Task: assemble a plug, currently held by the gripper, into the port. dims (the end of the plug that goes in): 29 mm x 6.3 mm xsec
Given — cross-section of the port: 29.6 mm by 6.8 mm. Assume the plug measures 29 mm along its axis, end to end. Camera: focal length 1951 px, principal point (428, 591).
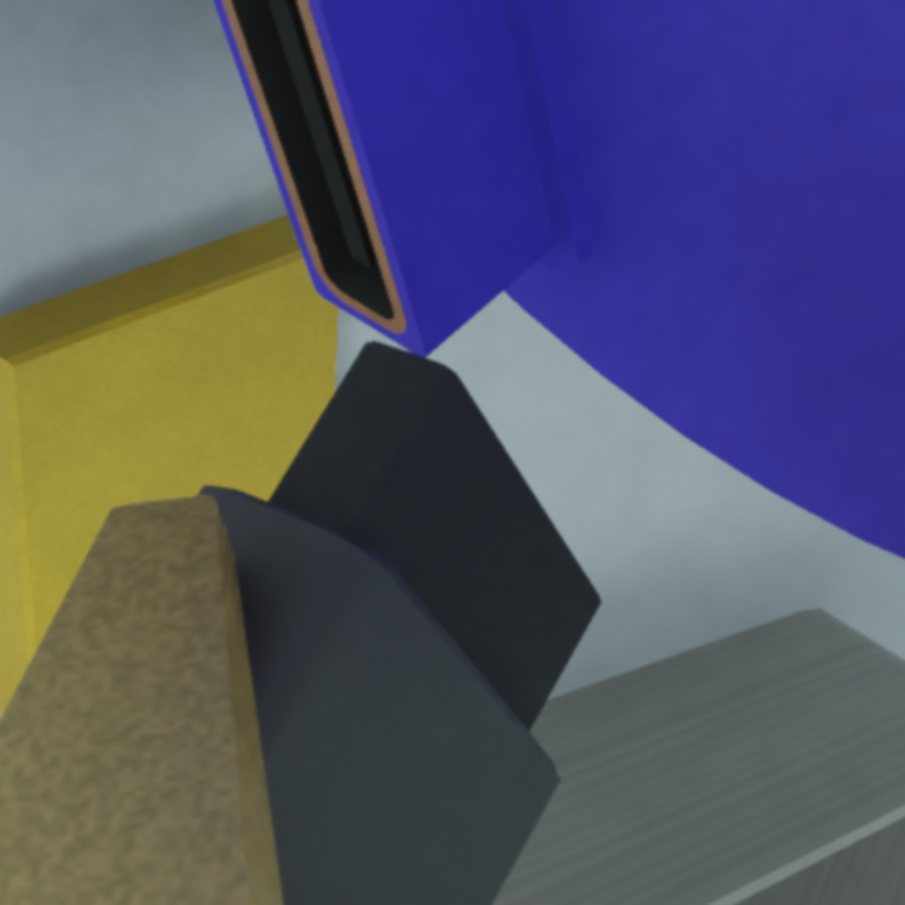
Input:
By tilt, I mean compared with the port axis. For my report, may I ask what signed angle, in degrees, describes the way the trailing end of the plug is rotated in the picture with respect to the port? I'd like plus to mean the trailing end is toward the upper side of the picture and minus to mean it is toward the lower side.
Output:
-17°
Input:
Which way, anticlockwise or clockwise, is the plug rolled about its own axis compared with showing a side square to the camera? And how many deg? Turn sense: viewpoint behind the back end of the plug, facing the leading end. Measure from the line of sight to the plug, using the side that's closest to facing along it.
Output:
anticlockwise, 31 degrees
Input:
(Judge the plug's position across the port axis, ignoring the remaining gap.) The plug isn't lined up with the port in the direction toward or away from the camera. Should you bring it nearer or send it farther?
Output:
Farther
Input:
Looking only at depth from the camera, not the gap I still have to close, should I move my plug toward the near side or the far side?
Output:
Toward the far side.
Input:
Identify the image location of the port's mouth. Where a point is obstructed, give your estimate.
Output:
(305, 126)
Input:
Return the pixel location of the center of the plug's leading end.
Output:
(495, 481)
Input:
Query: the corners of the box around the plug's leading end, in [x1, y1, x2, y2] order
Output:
[360, 333, 608, 604]
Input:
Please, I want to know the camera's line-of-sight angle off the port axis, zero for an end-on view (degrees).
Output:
66 degrees
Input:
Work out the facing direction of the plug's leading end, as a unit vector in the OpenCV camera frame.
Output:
[0.49, -0.84, 0.23]
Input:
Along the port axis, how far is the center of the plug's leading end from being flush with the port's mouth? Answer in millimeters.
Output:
5.6 mm
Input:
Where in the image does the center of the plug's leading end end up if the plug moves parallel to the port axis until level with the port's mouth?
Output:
(560, 423)
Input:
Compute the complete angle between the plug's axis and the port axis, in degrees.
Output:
17 degrees
